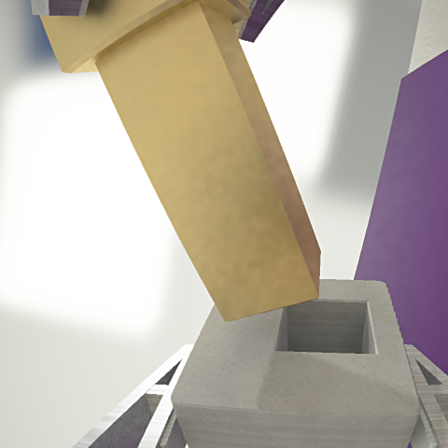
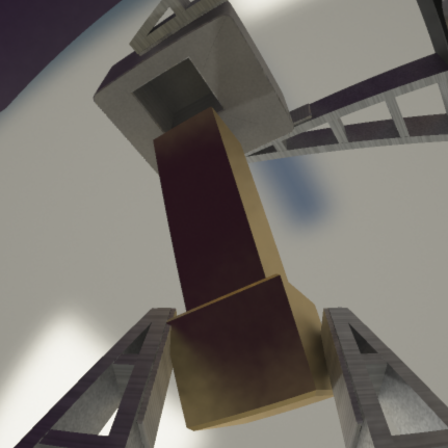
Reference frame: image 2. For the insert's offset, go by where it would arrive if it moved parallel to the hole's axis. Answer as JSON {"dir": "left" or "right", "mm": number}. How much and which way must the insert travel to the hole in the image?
{"dir": "left", "mm": 8.1}

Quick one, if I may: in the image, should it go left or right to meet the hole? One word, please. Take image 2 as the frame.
left

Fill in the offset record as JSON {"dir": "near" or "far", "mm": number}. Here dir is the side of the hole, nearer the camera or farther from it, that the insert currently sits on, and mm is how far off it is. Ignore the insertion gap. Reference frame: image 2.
{"dir": "far", "mm": 8.7}

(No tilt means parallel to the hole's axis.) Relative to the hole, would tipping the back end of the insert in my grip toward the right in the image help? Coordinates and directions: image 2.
No

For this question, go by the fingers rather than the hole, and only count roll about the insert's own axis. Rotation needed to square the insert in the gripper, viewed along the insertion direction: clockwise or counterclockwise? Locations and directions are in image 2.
Clockwise

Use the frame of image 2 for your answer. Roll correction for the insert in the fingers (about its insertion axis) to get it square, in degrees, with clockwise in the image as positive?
24°

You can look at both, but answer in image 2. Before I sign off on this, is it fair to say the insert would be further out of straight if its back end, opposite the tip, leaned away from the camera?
Yes

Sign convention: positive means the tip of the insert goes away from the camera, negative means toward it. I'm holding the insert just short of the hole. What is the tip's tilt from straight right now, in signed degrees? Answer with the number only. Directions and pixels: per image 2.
-13

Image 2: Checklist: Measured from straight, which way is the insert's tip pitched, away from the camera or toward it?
The tip is pitched 13° toward the camera.
